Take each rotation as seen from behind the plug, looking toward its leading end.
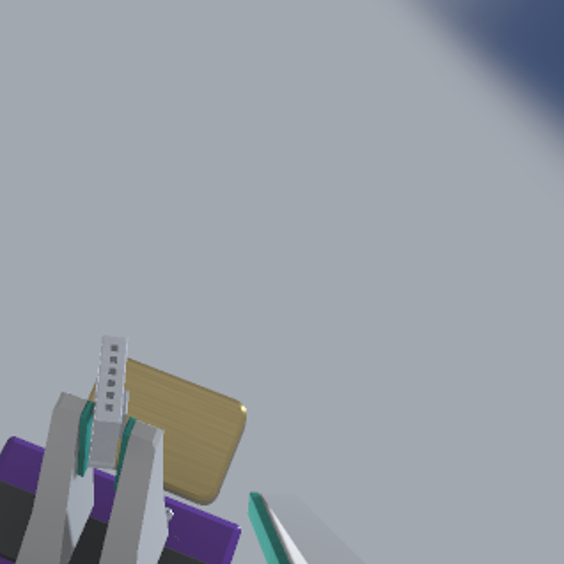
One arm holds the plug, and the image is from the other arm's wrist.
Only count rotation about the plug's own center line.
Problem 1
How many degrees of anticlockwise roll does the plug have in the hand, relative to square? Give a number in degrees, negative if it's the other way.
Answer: -17.6
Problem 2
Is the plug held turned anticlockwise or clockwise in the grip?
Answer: Clockwise
